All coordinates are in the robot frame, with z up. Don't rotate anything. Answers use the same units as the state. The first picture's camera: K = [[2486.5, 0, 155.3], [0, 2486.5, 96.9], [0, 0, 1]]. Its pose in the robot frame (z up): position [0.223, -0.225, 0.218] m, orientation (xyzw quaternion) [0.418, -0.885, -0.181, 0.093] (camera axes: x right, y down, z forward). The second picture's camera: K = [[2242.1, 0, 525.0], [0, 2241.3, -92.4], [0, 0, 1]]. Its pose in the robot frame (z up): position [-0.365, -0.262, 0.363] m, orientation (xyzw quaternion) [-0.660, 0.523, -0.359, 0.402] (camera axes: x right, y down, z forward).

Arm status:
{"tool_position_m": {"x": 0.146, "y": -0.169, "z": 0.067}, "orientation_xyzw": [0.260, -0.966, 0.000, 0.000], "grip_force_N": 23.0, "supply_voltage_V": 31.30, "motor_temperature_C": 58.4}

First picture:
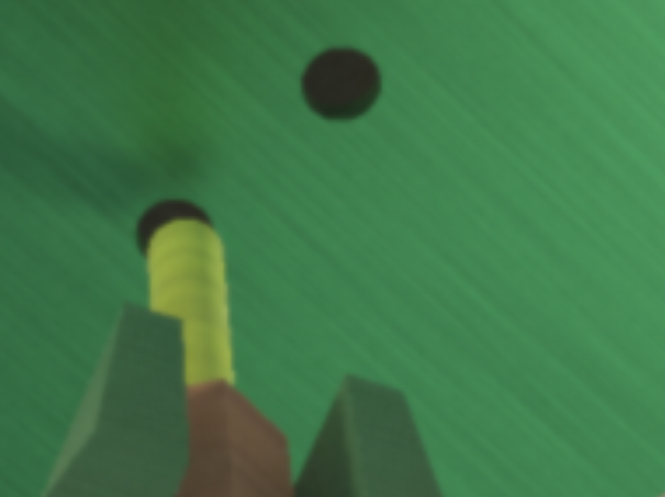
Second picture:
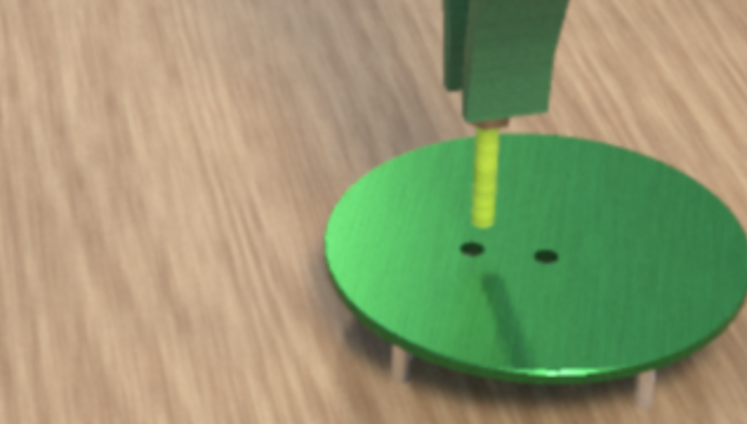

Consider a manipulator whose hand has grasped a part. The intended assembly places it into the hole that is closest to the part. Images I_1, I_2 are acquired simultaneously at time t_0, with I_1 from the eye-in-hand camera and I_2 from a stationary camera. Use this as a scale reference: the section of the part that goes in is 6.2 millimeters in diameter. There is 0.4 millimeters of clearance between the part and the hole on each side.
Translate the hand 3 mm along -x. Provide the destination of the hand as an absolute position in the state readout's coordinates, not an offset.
{"x": 0.143, "y": -0.169, "z": 0.067}

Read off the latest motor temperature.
58.4 C
